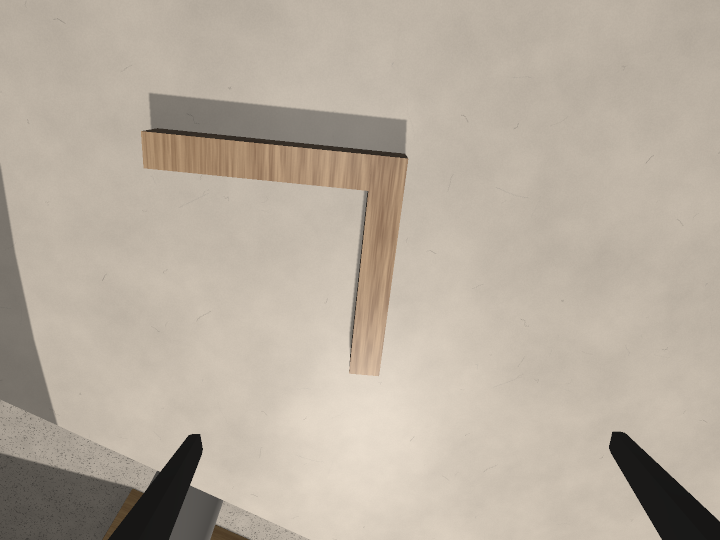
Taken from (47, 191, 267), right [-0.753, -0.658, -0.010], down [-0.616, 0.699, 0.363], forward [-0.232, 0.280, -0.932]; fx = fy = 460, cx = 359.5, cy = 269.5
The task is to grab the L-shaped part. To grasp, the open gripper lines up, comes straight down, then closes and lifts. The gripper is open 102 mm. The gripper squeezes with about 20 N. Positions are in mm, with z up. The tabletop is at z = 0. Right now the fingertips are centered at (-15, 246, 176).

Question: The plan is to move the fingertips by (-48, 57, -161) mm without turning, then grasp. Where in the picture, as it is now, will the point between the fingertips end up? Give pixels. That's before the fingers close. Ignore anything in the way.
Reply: (378, 354)

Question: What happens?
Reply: It's held firmly, and lifts cleanly.

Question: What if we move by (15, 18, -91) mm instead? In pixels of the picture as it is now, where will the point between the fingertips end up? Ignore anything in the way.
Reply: (335, 299)

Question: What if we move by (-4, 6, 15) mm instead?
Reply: (403, 510)

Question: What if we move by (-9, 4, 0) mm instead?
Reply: (420, 468)

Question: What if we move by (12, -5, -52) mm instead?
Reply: (377, 306)

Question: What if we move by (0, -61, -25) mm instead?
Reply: (556, 234)

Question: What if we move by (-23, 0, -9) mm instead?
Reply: (462, 461)
